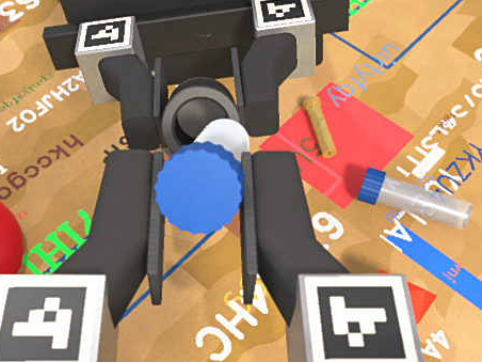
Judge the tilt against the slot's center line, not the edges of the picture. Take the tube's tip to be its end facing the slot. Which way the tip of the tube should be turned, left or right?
It should be turned to the left.
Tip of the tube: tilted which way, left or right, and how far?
8° to the right
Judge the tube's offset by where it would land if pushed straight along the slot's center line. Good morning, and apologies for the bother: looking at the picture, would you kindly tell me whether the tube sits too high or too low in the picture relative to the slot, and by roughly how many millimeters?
Too low, by 2.8 mm
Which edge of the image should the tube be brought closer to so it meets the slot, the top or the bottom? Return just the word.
top
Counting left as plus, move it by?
5.7 mm
